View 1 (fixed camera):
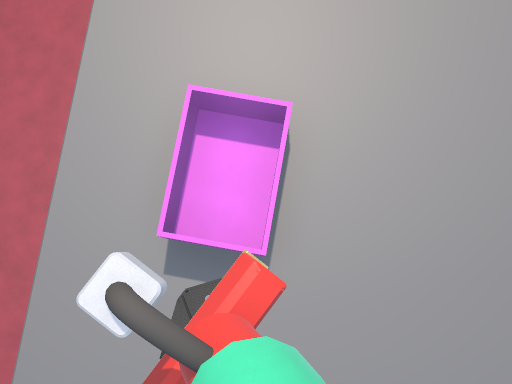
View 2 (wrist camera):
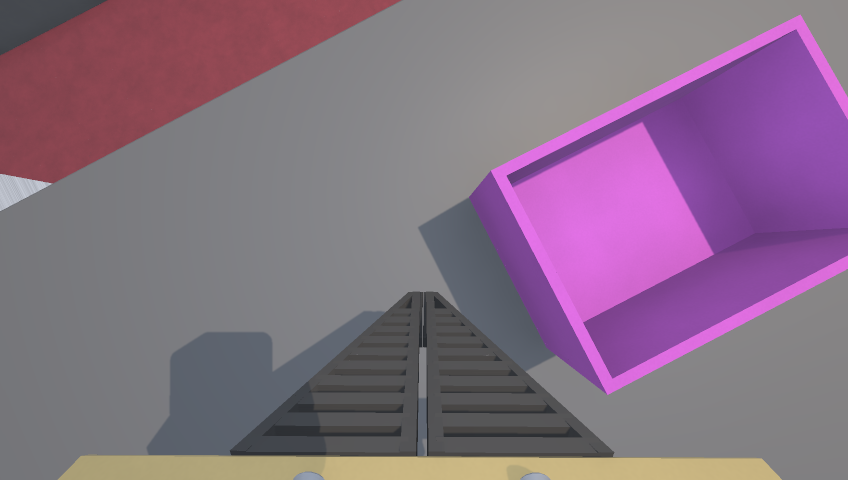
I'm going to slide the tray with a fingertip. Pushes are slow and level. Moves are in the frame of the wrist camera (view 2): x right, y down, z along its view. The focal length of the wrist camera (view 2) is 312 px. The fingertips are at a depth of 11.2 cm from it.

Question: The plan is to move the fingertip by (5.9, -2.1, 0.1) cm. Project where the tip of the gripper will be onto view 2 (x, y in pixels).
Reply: (585, 238)

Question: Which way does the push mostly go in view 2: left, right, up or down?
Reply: right

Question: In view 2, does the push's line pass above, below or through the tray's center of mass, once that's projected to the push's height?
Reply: Through it

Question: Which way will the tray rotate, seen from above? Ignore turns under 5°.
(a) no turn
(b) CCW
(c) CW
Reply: a

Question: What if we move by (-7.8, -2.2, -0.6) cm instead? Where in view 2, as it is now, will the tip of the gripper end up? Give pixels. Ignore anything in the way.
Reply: (192, 235)

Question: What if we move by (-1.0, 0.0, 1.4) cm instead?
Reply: (399, 290)
